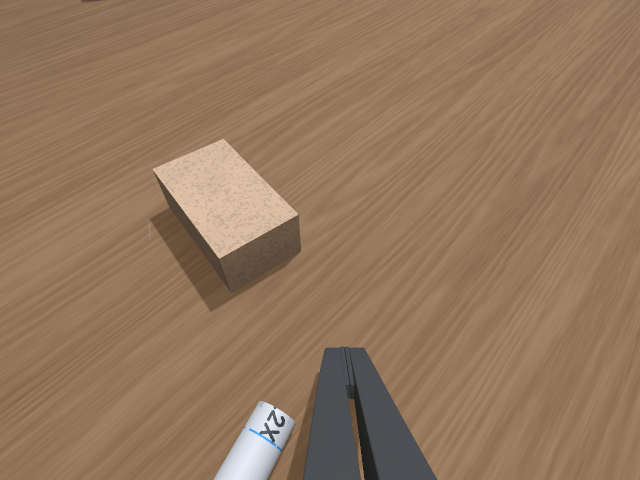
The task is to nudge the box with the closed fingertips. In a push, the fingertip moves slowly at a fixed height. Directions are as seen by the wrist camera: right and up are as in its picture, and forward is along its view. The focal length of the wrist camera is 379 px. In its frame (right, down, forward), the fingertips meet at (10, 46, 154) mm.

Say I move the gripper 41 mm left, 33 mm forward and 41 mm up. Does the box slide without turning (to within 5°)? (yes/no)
yes
